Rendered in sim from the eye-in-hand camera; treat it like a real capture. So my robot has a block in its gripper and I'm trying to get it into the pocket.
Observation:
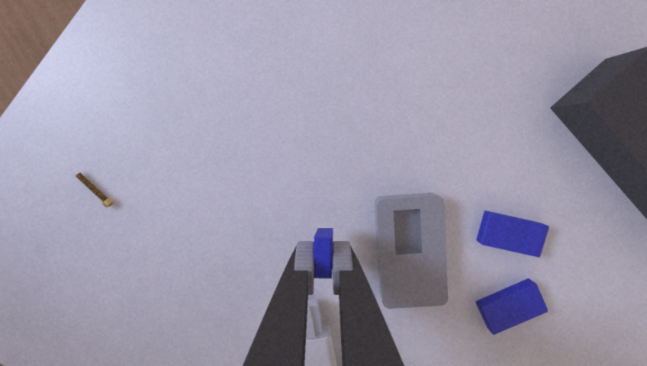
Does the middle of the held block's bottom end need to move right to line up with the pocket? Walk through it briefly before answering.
Leading end at (325, 244), pocket at (407, 231)
Gap along the axis ≈ 4.5 mm
Pushed straight in, it lands at (325, 242)
Its miss has a component of 81.0 px left
Scale that way ≈ 2.22 px/mm
Offset = 81.0 / 2.22 = 36.5 mm
So: yes
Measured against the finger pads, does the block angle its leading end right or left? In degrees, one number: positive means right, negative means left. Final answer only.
2
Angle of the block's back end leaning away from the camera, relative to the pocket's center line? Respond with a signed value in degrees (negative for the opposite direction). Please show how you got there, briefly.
If it were straight, the block would be seen about 16° from end-on
It's seen about 10° from end-on
Its back end leans 16 - 10 = 6° toward the camera, so its leading end points away from the camera
So: -6
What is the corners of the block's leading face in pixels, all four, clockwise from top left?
(319, 229), (331, 229), (331, 260), (319, 260)
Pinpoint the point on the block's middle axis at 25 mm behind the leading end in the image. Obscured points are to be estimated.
(323, 256)
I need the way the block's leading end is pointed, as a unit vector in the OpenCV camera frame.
[0.04, -0.01, 1.00]
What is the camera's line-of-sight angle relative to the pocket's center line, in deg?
18 degrees
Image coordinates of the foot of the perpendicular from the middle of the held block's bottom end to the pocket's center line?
(409, 234)
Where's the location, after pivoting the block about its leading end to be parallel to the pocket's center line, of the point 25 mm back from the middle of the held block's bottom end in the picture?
(324, 263)
